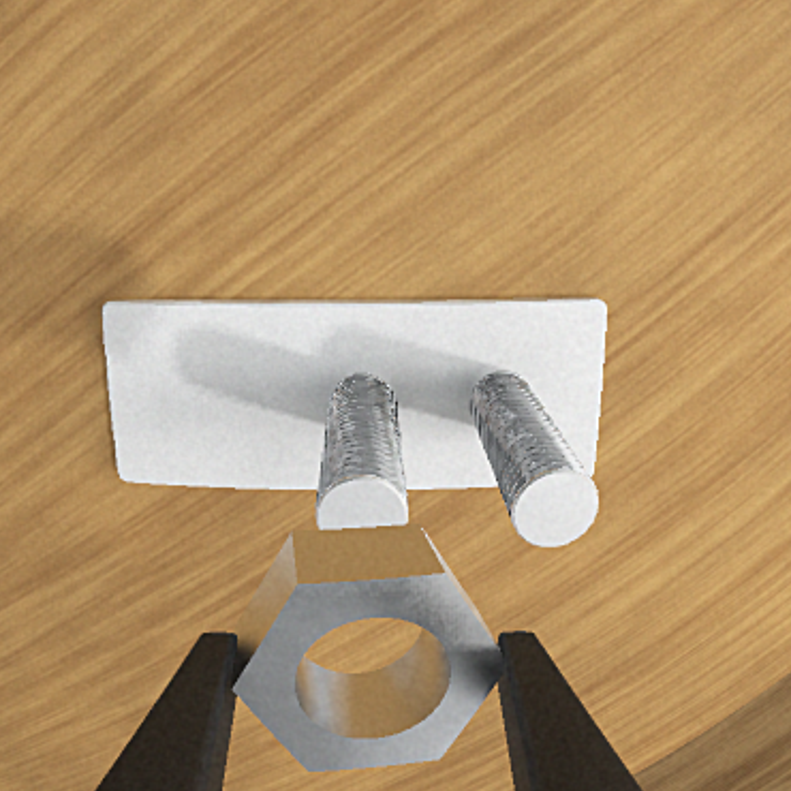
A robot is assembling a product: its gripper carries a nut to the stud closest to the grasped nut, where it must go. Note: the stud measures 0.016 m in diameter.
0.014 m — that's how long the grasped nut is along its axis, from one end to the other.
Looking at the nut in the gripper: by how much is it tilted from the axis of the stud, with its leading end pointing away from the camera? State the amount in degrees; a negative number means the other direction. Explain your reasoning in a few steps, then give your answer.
Leading end at (357, 619)
10 mm back along its center line: (369, 663)
If it were straight, that would be at (356, 671)
The difference has a component of 7.3 px closer to the camera
At about 6.53 px/mm, that's 7.3 / 6.53 = 1.1 mm
Its back end leans asin(1.1 / 10) = 6° that way, so its leading end points farther from the camera
=> 6

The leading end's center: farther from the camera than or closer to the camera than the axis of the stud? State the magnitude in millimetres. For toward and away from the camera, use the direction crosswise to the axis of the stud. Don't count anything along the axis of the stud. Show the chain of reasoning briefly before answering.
Leading end at (357, 619), stud at (361, 517)
Gap along the axis ≈ 35.0 mm
Pushed straight on, it lands at (359, 492)
Its miss has a component of 25.9 px closer to the camera
Scale that way ≈ 5.23 px/mm
Offset = 25.9 / 5.23 = 5.0 mm
=> closer, 5.0 mm

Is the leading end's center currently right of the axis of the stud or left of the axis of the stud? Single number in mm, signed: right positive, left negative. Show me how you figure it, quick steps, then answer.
Leading end at (357, 619), stud at (361, 517)
Gap along the axis ≈ 35.0 mm
Pushed straight on, it lands at (359, 492)
Its miss has a component of 2.2 px left
Scale that way ≈ 6.09 px/mm
Offset = 2.2 / 6.09 = 0.4 mm
=> -0.4

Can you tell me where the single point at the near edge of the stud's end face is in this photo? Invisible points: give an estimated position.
(362, 479)

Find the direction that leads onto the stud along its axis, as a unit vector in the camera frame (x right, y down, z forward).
[0.00, -0.11, 0.99]
